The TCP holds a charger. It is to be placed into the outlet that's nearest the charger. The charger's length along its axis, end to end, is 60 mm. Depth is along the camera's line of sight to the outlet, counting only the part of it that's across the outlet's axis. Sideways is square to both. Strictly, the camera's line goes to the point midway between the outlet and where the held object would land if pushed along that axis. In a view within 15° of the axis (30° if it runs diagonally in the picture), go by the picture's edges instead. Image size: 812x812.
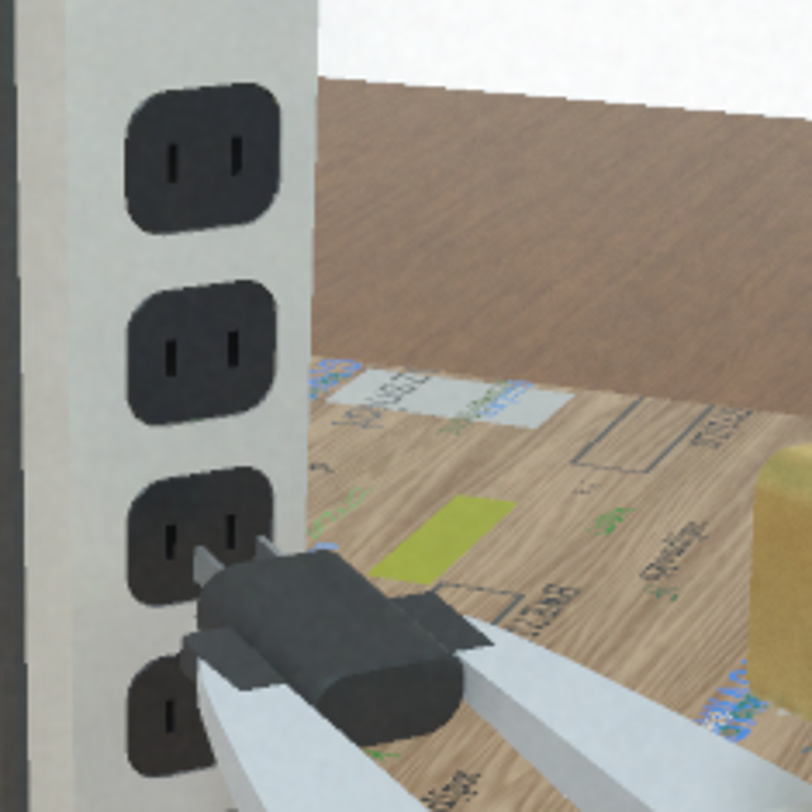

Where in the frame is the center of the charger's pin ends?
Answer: (227, 556)
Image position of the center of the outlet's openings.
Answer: (200, 537)
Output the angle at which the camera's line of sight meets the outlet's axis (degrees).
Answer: 33 degrees
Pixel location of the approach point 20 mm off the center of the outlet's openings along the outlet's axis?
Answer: (252, 569)
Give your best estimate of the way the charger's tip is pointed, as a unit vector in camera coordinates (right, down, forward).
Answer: [-0.43, -0.52, 0.74]
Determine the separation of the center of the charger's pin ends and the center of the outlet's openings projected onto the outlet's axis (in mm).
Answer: 10 mm
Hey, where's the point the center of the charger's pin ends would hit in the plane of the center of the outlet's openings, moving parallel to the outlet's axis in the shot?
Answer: (202, 540)
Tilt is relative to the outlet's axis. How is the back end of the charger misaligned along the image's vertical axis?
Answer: Tilted down
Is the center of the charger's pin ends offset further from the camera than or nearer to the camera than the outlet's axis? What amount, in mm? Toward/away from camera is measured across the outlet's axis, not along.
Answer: Further, 1 mm
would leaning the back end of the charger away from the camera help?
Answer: no
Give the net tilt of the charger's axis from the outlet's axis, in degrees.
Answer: 7 degrees
